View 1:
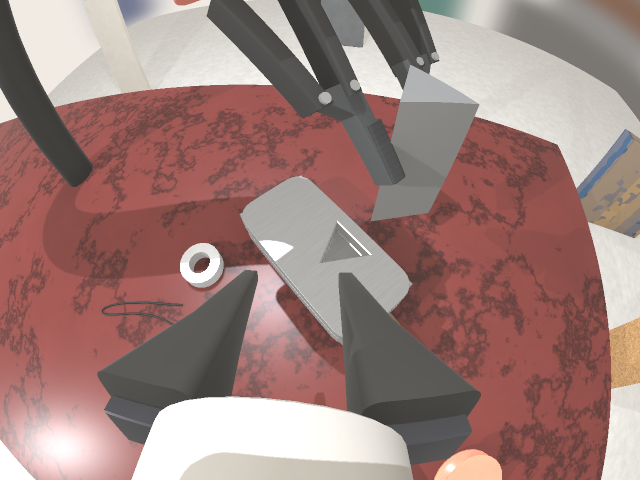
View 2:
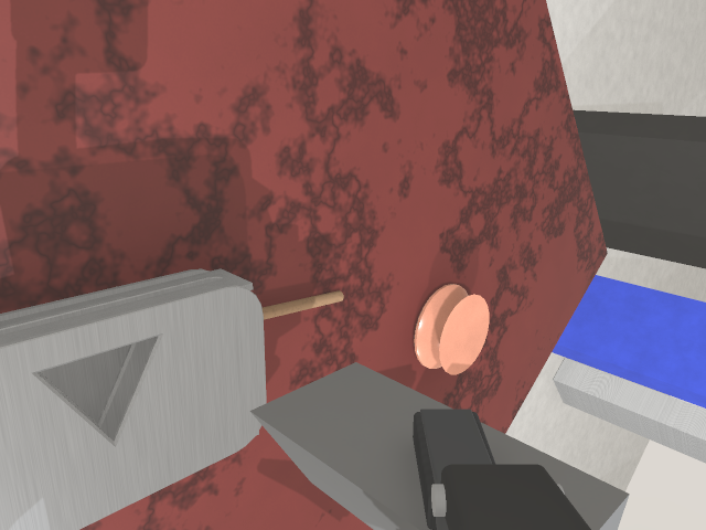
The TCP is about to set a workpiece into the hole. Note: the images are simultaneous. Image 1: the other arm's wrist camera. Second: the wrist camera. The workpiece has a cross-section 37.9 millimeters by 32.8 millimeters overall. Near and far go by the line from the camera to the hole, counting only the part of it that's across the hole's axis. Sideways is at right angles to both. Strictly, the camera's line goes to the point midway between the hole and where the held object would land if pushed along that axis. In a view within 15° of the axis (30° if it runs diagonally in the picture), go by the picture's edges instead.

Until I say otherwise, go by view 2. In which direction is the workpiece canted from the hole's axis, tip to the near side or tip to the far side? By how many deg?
far side, 1°
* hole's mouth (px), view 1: [342, 245]
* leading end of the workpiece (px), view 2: [308, 418]
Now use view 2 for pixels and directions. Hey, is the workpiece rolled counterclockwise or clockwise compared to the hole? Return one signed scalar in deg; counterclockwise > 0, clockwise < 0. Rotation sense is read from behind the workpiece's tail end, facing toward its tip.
1
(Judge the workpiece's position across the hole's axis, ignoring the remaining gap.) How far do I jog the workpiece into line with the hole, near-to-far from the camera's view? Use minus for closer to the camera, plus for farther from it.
-6.2 mm
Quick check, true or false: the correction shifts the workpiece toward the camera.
True
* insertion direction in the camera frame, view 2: [-0.69, -0.23, 0.68]
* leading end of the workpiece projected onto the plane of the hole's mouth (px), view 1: [374, 258]
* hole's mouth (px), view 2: [107, 384]
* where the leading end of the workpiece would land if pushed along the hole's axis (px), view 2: [174, 330]
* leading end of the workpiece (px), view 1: [394, 202]
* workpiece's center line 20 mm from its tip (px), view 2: [357, 449]
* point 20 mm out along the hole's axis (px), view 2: [130, 407]
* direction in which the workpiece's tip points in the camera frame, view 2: [-0.69, -0.21, 0.69]
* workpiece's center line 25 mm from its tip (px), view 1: [404, 174]
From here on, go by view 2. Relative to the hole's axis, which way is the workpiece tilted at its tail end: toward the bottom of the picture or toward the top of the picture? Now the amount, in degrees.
0°
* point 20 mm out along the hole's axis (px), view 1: [344, 233]
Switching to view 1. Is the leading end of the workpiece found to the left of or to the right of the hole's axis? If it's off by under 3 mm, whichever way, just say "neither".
right
